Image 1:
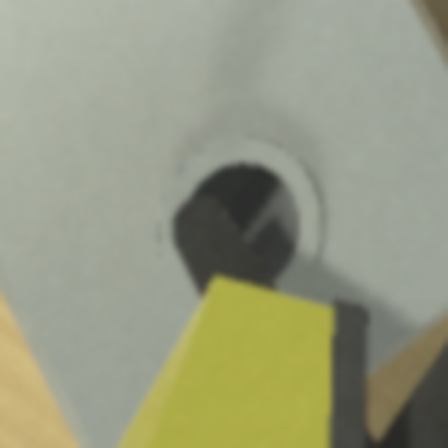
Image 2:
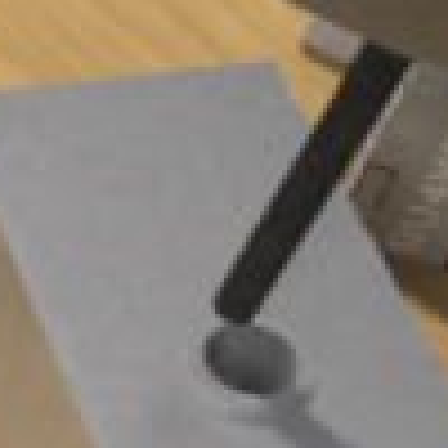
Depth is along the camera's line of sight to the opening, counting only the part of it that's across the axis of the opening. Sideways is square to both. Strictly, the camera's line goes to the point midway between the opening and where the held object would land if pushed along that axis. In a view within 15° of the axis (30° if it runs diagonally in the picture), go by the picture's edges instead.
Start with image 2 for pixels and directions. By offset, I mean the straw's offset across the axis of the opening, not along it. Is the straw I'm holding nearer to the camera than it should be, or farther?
It's farther than it should be.
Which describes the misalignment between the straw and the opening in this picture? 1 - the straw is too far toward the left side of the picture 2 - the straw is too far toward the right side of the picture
1
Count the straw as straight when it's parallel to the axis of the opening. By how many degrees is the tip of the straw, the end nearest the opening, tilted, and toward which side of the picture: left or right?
5° to the left
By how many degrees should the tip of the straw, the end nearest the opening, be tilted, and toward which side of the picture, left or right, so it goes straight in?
5° to the right
